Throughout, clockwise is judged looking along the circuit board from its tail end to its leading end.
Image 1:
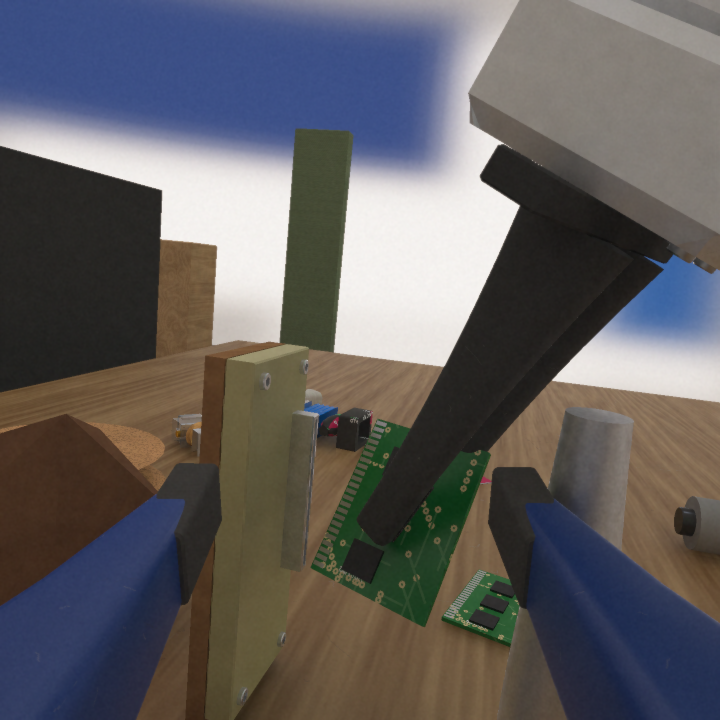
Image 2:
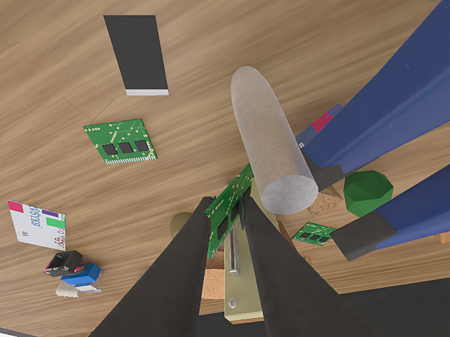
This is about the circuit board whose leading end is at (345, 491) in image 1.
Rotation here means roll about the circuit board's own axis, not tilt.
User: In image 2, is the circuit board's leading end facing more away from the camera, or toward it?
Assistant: away
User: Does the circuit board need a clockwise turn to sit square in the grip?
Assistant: no
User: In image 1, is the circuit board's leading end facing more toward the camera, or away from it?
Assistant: away
